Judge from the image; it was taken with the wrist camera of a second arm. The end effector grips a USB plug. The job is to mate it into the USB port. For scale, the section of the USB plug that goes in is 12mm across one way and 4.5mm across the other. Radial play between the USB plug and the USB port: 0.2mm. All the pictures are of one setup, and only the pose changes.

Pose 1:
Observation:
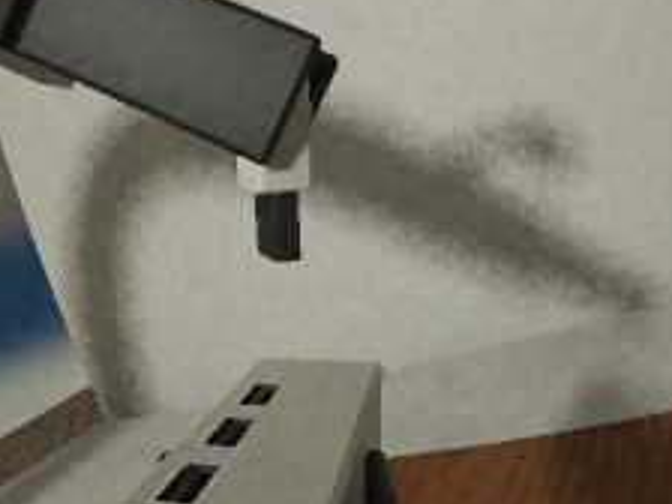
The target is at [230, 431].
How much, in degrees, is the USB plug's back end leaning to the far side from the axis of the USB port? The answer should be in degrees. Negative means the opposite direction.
-3
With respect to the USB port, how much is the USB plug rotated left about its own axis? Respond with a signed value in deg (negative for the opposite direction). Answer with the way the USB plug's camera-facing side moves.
-30
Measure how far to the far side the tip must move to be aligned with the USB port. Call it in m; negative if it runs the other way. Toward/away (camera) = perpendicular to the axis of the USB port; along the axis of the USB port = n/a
-0.024
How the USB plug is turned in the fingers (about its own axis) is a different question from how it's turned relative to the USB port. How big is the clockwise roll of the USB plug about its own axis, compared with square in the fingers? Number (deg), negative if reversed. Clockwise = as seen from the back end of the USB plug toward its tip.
-30
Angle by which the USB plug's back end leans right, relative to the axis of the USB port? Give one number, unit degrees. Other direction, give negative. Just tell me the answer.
-3

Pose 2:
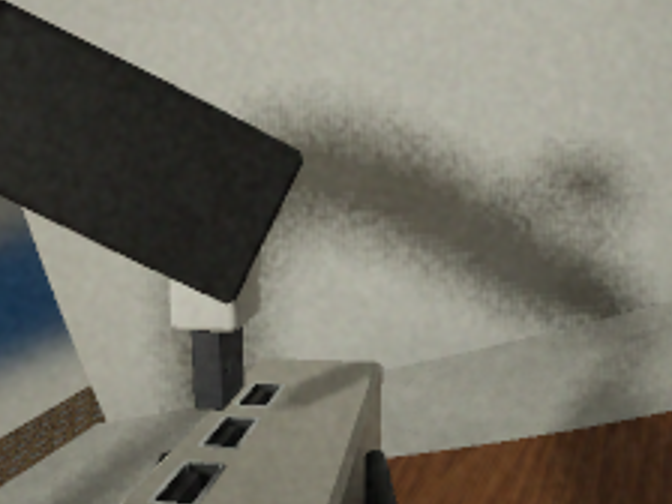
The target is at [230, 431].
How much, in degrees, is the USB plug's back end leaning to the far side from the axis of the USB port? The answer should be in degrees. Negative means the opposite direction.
0
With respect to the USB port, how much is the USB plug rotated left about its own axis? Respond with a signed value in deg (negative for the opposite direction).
-1
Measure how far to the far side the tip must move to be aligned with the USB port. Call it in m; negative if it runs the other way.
-0.001
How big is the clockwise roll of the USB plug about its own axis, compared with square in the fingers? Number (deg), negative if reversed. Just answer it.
23
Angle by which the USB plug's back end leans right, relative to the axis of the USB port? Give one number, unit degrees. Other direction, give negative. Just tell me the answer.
0

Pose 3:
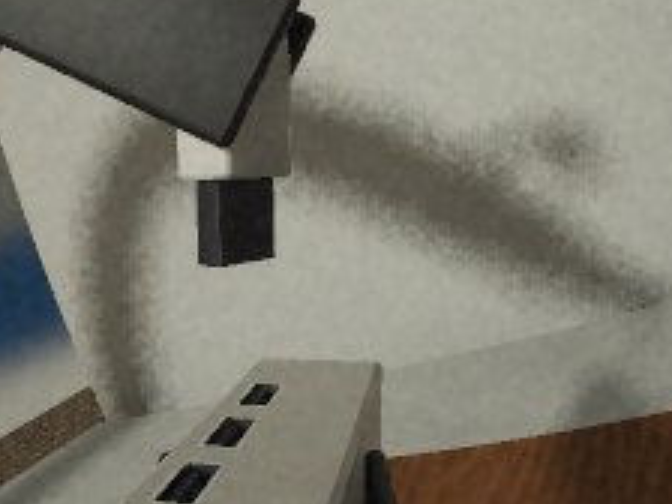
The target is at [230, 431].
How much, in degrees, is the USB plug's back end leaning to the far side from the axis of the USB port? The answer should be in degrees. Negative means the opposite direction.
0
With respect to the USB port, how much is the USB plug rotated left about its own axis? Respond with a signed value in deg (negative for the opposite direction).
26
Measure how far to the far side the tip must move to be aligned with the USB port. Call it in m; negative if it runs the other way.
0.000
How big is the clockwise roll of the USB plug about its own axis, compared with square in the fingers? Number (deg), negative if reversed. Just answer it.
30
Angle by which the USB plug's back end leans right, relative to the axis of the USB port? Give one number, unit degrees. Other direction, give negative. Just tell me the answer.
-1

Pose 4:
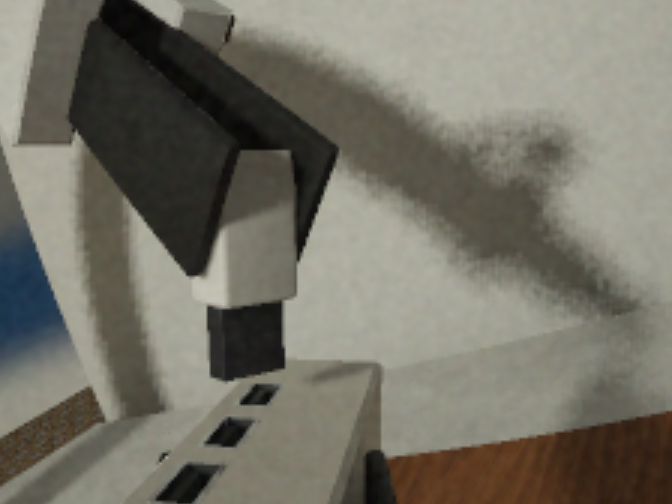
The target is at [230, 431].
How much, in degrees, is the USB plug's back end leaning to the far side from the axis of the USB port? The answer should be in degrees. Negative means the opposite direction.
0
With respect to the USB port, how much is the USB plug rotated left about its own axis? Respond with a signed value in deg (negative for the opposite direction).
40
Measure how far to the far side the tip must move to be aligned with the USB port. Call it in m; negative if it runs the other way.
-0.009
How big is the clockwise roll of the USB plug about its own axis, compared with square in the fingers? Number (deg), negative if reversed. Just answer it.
0
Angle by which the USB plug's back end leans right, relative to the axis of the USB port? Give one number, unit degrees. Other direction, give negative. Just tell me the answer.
-1

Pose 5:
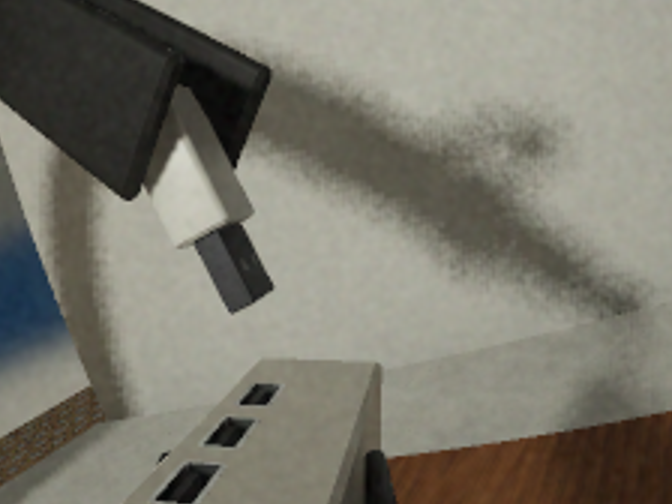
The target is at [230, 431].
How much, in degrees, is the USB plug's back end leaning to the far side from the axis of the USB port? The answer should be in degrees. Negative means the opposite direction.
8
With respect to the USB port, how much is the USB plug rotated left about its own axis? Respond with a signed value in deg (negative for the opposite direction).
2
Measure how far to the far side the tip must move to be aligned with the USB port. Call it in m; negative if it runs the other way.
-0.005
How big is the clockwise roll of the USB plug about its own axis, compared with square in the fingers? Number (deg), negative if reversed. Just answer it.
-20
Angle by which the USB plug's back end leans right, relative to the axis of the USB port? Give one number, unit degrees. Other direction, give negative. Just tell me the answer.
-26

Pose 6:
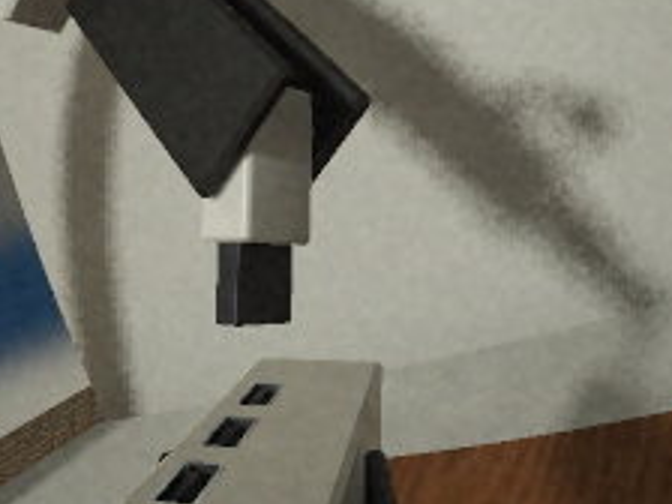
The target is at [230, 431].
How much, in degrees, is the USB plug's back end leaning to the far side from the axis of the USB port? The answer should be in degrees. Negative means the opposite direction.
7
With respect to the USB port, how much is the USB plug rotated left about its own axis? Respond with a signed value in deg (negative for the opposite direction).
29
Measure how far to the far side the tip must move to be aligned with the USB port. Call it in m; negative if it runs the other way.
-0.002
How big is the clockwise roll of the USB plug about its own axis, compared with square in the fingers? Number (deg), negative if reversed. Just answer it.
1
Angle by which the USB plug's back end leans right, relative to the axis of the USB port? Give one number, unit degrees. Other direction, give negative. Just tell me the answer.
3

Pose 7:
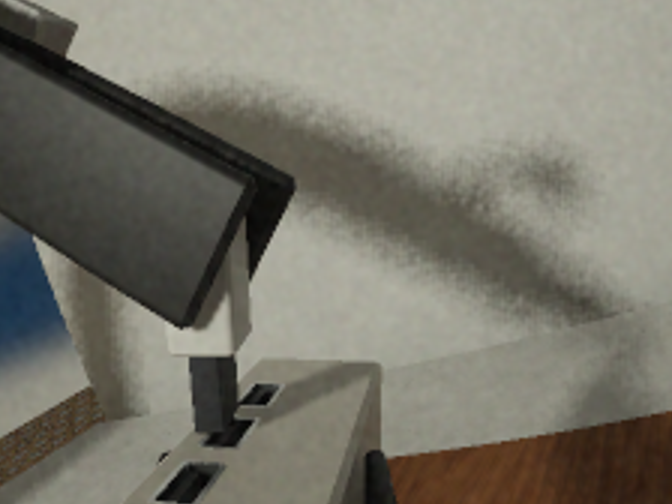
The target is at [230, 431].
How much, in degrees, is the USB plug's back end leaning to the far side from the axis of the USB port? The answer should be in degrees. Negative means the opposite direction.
-1
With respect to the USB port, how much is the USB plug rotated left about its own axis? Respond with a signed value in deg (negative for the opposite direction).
-5
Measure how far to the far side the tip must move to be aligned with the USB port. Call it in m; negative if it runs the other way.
-0.002
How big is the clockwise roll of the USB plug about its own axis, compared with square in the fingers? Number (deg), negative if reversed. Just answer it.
-9
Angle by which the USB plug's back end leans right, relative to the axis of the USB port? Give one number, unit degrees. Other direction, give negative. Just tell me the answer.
-2
